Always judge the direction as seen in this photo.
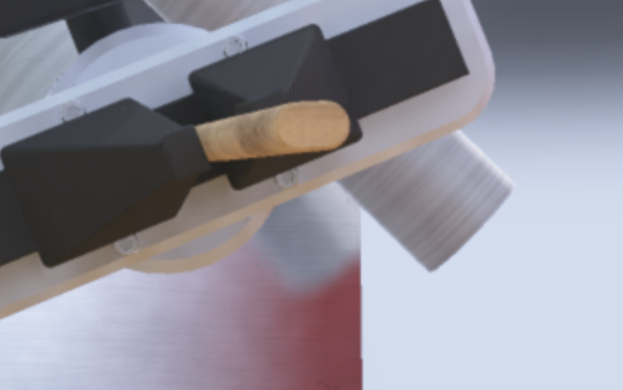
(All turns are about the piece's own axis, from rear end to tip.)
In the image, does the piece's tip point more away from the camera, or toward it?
toward
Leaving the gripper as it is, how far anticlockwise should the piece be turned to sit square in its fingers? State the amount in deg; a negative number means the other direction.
19.1
